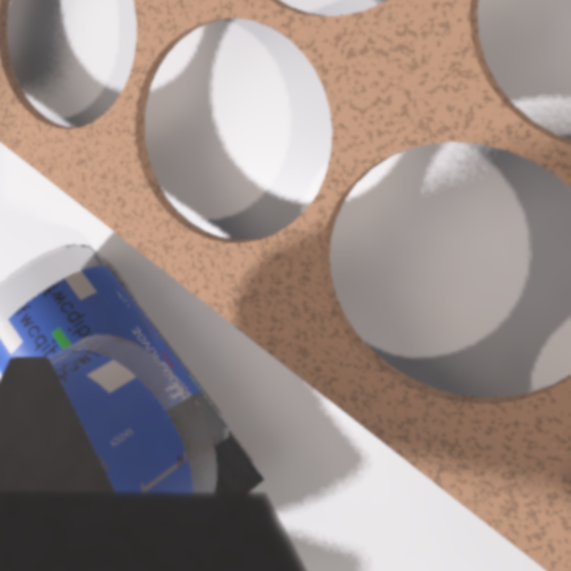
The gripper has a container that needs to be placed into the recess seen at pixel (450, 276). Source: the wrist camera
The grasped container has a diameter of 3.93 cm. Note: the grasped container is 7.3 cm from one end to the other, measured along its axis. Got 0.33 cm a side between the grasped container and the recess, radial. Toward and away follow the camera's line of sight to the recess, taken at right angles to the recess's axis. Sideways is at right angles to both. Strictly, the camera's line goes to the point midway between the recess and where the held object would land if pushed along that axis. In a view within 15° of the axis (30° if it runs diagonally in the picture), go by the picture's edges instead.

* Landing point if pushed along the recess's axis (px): [229, 372]
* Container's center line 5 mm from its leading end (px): [120, 436]
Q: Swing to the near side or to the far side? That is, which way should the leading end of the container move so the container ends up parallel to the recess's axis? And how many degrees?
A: 4° to the far side
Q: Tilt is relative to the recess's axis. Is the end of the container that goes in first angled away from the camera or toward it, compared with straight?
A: toward
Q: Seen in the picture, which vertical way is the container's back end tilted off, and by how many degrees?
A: Down, 3°
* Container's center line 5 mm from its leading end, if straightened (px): [120, 434]
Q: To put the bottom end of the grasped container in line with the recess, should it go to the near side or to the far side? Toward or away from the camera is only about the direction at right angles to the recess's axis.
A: Near side
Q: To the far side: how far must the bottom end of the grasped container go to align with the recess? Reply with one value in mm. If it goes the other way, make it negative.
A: -52.0
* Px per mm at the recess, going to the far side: 5.9
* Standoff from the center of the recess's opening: 32.3 mm
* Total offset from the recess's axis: 52.3 mm
